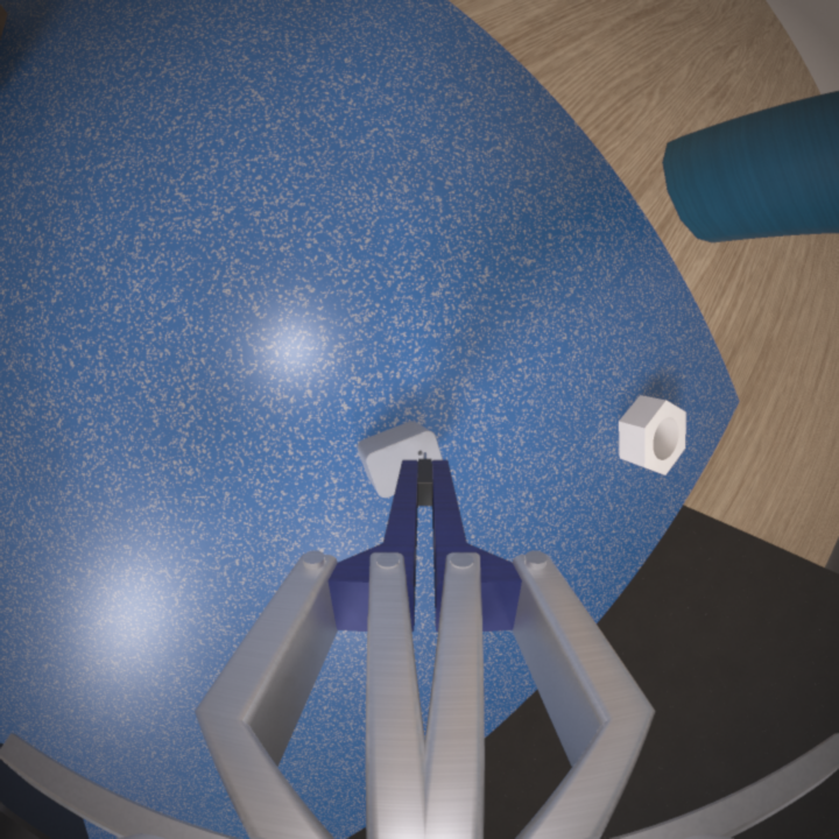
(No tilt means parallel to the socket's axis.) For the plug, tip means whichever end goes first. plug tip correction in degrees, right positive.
-19
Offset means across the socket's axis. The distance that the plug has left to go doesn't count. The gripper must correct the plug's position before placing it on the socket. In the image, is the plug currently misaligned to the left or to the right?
To the left
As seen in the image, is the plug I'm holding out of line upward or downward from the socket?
upward
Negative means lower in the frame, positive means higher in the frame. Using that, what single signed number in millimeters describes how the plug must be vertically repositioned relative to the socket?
-2 mm
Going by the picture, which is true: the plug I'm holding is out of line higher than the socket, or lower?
higher
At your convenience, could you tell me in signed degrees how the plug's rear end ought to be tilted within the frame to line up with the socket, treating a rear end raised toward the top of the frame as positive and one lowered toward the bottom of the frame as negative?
+7°
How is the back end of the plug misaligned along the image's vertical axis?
Tilted down
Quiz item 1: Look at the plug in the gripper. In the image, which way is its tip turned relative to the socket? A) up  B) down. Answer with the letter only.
A
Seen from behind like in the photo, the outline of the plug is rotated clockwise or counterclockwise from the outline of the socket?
clockwise
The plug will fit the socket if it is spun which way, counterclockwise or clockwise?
counterclockwise
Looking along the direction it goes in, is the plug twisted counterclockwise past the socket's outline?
No.
